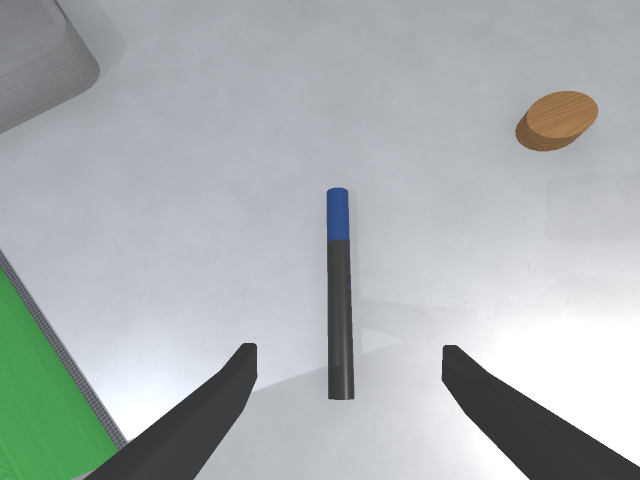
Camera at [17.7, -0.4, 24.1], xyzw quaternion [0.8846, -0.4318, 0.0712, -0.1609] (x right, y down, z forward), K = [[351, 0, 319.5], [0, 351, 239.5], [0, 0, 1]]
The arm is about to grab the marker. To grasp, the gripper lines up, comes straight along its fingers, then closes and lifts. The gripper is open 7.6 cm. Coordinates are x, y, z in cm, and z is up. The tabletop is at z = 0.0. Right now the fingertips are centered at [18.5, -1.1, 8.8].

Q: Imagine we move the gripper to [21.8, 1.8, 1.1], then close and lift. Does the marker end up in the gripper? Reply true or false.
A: true

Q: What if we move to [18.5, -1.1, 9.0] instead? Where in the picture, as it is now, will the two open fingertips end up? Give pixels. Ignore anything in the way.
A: [257, 362] and [444, 364]

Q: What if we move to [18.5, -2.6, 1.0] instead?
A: [298, 380] and [424, 381]

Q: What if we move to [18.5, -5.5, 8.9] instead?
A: [344, 438] and [545, 441]

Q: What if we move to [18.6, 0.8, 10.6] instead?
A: [214, 326] and [417, 328]
